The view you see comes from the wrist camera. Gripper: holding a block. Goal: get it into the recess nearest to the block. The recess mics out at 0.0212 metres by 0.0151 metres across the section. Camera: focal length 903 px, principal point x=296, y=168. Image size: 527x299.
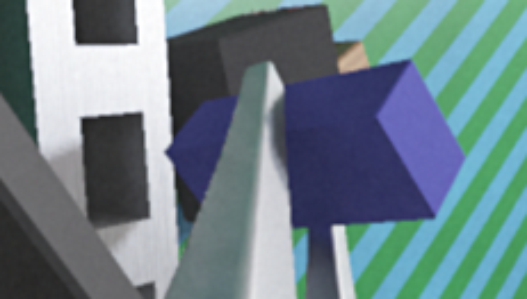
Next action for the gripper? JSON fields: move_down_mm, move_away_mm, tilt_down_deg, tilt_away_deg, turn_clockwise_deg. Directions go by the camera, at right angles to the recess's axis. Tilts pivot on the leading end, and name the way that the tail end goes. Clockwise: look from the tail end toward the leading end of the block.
{"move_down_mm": 1.4, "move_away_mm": -9.9, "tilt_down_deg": 8, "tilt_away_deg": 1, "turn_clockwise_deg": 35}
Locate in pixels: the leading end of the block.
x=212, y=168
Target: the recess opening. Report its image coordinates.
x=116, y=169
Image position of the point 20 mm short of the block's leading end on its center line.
x=292, y=157
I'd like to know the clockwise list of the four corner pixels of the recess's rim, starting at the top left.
x=79, y=116, x=144, y=110, x=151, y=218, x=87, y=231
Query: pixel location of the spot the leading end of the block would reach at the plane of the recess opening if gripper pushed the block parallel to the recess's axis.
x=157, y=165
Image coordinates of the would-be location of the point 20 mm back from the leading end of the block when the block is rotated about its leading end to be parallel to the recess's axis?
x=294, y=173
